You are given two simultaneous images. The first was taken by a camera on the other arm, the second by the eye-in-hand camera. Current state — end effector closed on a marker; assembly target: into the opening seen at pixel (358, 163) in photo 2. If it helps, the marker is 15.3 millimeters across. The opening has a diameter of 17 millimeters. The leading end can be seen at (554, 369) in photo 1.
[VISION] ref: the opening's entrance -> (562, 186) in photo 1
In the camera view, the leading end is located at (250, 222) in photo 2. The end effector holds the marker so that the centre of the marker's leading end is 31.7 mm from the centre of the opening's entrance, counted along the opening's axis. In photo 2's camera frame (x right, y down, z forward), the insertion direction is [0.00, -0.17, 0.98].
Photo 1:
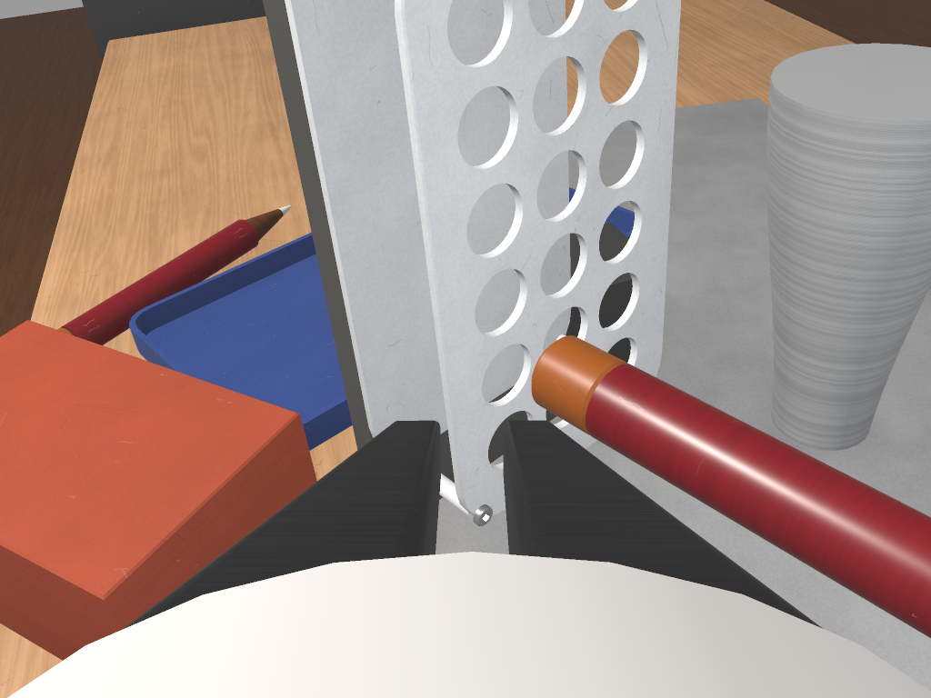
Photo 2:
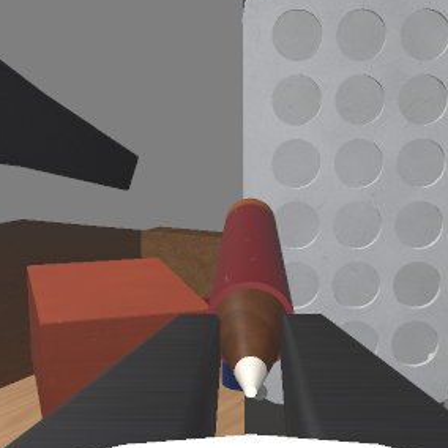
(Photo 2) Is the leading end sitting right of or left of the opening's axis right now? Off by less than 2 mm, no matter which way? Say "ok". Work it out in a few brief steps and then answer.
Leading end at (250, 222), opening at (358, 163)
Gap along the axis ≈ 31.7 mm
Pushed straight in, it lands at (250, 208)
Its miss has a component of 107.8 px left
Scale that way ≈ 2.91 px/mm
Offset = 107.8 / 2.91 = 37.0 mm
Answer: Left

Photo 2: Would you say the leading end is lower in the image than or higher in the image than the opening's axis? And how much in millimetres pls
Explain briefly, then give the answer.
Leading end at (250, 222), opening at (358, 163)
Gap along the axis ≈ 31.7 mm
Pushed straight in, it lands at (250, 208)
Its miss has a component of 45.0 px down in the image
Scale that way ≈ 2.9 px/mm
Offset = 45.0 / 2.9 = 15.5 mm
Answer: Lower, 15.5 mm
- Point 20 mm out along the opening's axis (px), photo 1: (630, 212)
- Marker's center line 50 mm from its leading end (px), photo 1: (783, 495)
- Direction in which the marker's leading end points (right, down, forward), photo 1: [-0.67, -0.38, 0.63]
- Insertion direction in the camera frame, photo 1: [-0.67, -0.38, 0.63]
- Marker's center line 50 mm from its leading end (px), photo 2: (250, 253)
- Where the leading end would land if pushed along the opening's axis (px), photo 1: (448, 310)
